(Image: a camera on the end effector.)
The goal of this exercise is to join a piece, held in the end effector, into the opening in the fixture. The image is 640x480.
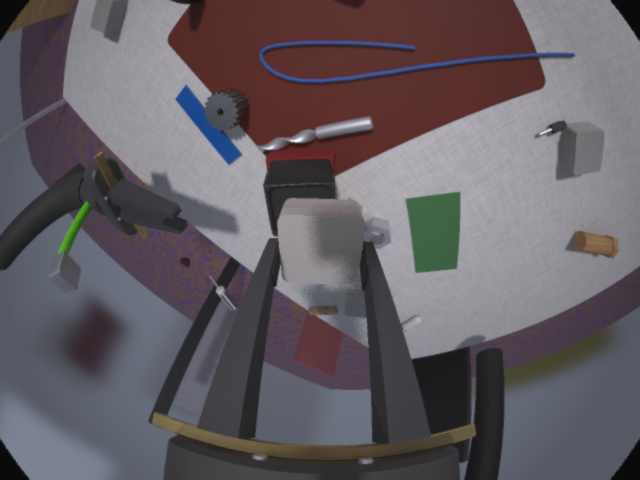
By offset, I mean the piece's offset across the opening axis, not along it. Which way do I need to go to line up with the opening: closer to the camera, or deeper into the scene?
Deeper into the scene.
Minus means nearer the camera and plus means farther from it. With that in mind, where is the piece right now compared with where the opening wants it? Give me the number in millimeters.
-19.7 mm
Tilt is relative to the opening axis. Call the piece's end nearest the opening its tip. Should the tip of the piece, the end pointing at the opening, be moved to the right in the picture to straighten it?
No
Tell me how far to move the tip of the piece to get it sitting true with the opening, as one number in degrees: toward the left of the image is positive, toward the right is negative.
4°
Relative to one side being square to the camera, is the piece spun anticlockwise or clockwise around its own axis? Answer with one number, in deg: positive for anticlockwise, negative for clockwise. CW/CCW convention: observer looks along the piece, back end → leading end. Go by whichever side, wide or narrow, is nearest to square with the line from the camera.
-1
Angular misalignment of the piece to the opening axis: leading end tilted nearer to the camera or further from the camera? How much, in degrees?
12 degrees further
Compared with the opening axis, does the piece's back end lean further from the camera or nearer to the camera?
nearer
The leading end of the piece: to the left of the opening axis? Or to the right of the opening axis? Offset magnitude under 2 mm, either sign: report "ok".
right
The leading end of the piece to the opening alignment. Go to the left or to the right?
left
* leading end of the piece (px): (320, 232)
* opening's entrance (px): (300, 212)
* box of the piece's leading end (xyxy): [283, 197, 360, 261]
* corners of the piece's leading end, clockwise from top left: (283, 197), (360, 200), (352, 261), (287, 259)
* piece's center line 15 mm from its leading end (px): (320, 244)
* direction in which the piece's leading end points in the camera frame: [0.01, -0.53, 0.85]
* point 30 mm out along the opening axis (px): (300, 235)
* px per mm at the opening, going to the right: 1.1
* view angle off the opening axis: 37 degrees
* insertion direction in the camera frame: [-0.06, -0.70, 0.71]
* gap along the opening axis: 48.3 mm
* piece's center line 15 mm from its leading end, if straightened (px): (322, 248)
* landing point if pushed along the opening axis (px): (317, 192)
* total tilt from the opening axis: 13 degrees
